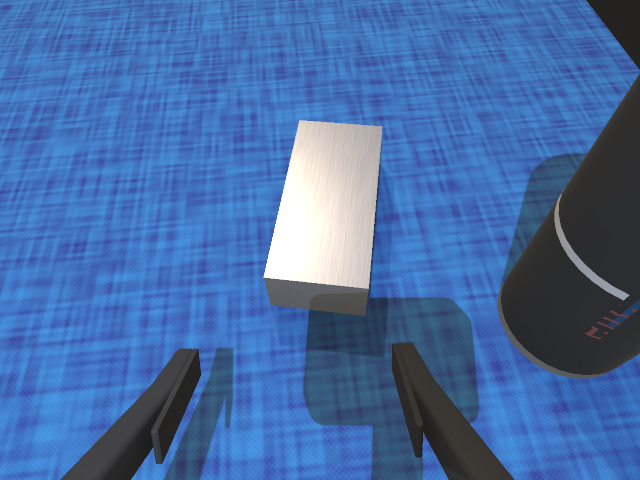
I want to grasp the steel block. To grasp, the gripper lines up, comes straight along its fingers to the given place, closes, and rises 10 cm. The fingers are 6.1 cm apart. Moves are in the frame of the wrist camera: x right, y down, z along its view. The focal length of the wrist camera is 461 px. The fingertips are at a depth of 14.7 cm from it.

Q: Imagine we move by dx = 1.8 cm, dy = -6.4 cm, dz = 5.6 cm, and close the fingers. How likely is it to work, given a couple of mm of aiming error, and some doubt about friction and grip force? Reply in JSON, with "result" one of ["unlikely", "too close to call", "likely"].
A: {"result": "too close to call"}

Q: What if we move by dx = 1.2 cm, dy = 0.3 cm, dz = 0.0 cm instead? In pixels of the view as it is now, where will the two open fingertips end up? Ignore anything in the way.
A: [237, 371] and [429, 366]

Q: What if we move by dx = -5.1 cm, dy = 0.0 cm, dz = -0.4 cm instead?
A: [32, 365] and [229, 359]

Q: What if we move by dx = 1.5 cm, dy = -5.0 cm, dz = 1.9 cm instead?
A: [254, 207] and [424, 202]

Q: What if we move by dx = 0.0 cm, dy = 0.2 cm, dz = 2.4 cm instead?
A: [217, 350] and [381, 346]

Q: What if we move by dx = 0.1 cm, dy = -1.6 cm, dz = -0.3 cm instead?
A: [201, 311] and [396, 306]

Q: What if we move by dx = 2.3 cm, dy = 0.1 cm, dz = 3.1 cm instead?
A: [280, 343] and [438, 339]
